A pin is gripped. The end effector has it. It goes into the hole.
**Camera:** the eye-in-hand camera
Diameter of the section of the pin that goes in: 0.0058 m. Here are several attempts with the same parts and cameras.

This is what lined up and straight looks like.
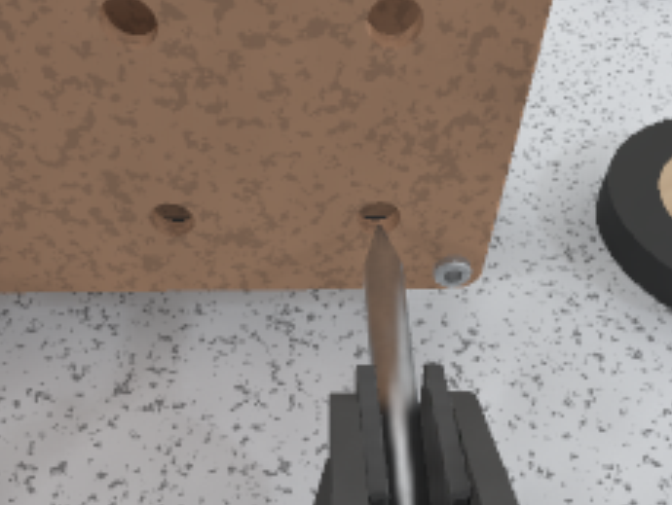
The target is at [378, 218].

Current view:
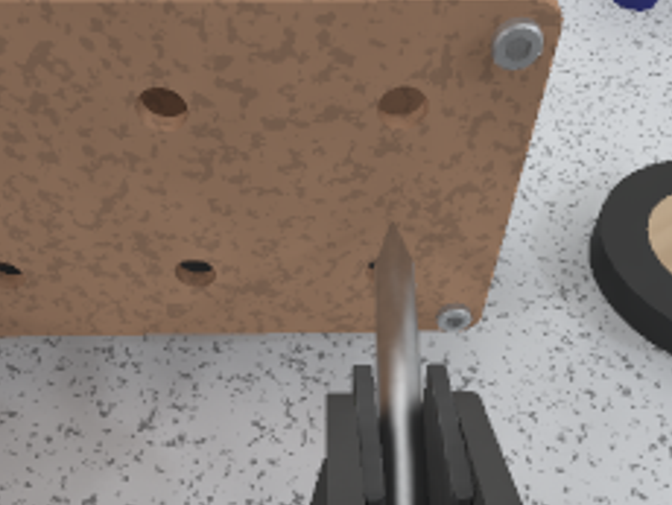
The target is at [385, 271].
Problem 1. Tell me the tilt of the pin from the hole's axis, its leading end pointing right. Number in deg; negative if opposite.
+2.8

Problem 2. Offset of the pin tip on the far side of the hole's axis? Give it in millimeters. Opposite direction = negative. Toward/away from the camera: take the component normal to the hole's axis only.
-12

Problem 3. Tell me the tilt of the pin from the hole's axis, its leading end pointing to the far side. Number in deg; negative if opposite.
-0.4

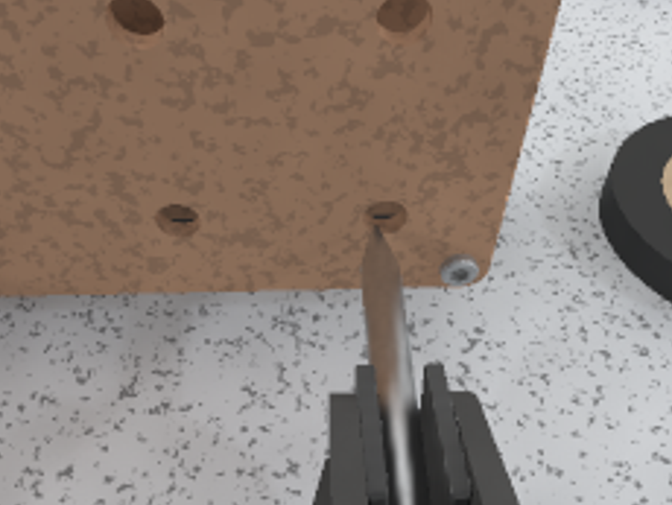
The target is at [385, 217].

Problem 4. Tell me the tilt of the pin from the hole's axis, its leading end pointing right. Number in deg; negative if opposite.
0.0

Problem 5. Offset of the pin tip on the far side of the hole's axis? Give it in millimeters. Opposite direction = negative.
0

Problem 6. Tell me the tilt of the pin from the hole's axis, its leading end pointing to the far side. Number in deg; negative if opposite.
0.0

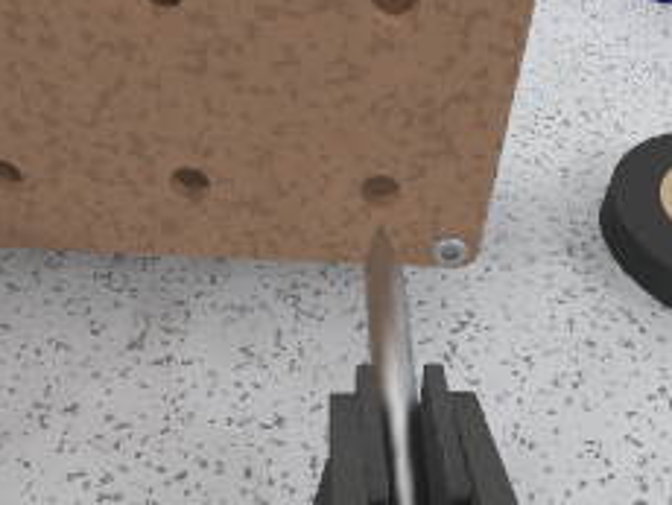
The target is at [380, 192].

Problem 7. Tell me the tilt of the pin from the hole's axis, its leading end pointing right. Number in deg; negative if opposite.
-4.3

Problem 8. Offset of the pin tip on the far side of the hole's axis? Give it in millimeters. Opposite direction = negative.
-2

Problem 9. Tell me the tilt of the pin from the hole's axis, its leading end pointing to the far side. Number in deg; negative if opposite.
-3.2

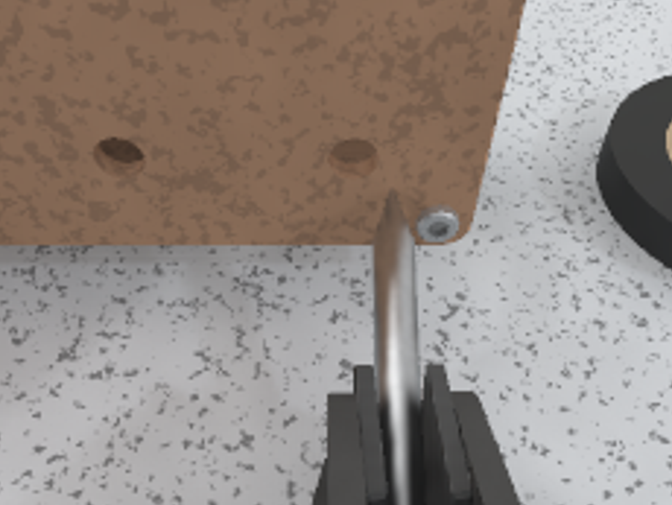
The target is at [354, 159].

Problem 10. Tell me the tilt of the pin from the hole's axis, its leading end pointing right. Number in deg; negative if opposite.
+3.5

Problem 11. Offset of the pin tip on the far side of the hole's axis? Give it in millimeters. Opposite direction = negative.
+6

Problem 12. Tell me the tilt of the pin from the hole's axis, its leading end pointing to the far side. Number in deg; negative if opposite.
-14.9

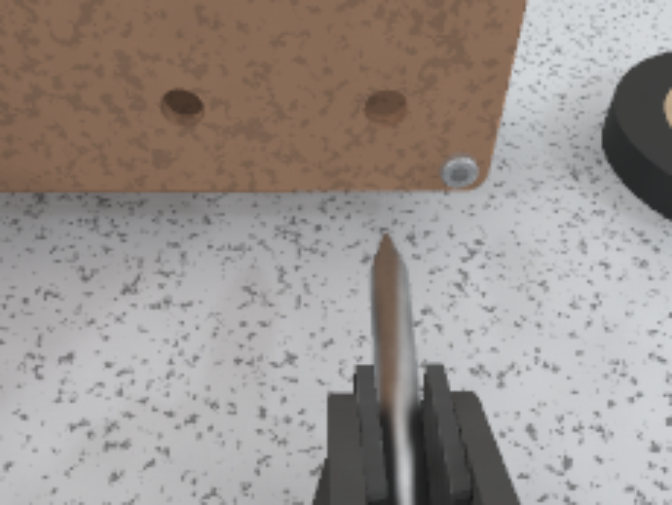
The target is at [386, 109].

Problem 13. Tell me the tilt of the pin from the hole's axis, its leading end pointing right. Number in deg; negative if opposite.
+0.7

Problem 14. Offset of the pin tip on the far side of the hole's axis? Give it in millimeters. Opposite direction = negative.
+12

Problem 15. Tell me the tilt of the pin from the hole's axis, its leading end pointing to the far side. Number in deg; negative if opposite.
+2.1

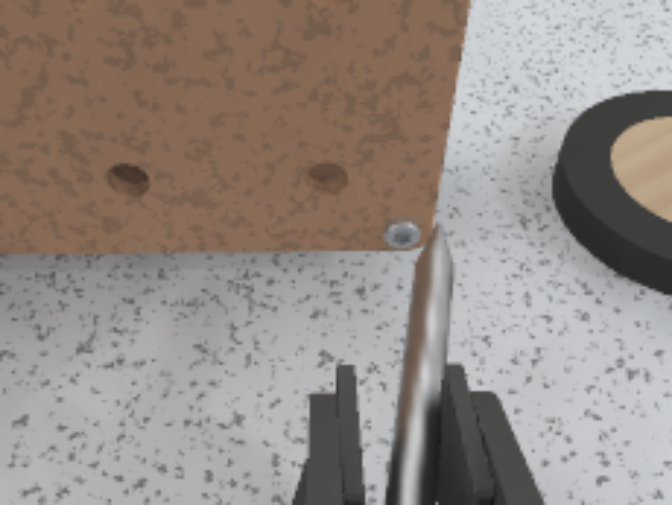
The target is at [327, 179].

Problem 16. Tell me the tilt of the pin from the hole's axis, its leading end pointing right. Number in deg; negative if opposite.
+10.7

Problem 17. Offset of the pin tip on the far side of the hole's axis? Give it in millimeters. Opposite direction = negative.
+3
